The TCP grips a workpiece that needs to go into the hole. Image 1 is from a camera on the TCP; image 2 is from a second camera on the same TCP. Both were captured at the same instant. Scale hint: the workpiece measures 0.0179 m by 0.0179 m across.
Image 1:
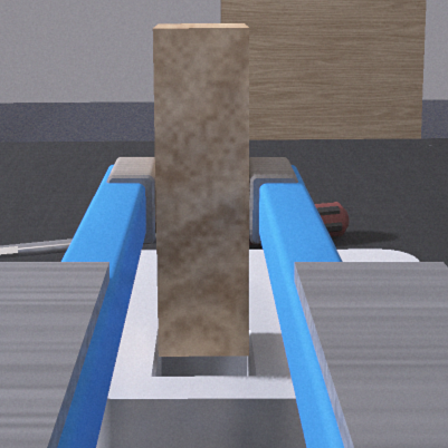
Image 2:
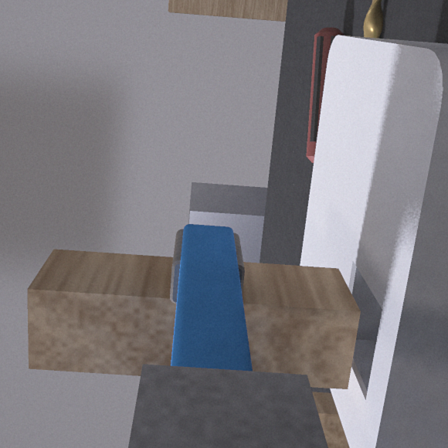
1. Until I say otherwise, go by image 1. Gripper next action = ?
It's lined up and straight, so slide it straight in.
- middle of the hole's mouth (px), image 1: [203, 351]
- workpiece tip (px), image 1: [203, 335]
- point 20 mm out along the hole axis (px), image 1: [203, 260]
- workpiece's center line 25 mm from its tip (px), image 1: [202, 220]
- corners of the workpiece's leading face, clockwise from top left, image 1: [163, 317], [244, 316], [249, 355], [158, 356]
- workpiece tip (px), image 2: [342, 325]
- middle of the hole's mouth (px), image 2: [358, 326]
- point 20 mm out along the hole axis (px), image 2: [266, 319]
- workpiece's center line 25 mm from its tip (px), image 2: [227, 317]
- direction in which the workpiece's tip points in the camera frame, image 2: [1.00, 0.07, 0.01]
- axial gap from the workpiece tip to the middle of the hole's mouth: 3.5 mm
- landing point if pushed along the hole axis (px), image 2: [359, 326]
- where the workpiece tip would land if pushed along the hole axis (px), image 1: [203, 351]

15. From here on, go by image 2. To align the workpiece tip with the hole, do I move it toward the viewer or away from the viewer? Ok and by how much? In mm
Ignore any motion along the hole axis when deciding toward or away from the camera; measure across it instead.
0.2 mm away
